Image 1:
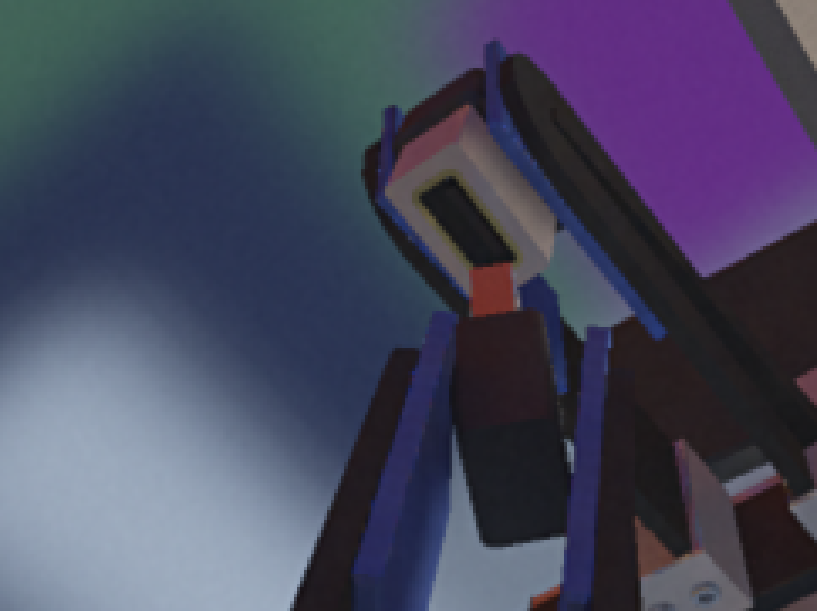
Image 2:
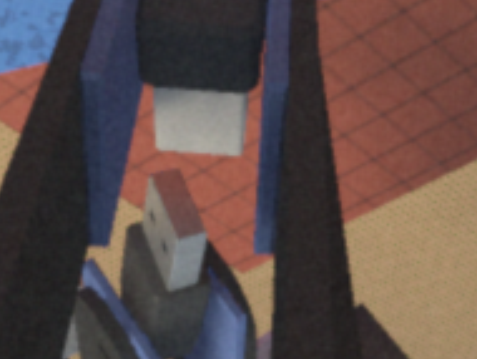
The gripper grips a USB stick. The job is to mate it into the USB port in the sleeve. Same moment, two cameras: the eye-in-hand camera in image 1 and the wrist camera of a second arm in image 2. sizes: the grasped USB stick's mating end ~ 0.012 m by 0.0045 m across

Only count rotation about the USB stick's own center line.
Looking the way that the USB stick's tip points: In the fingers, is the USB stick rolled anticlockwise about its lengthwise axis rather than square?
yes
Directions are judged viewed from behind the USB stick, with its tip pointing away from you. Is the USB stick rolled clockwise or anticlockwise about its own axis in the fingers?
anticlockwise
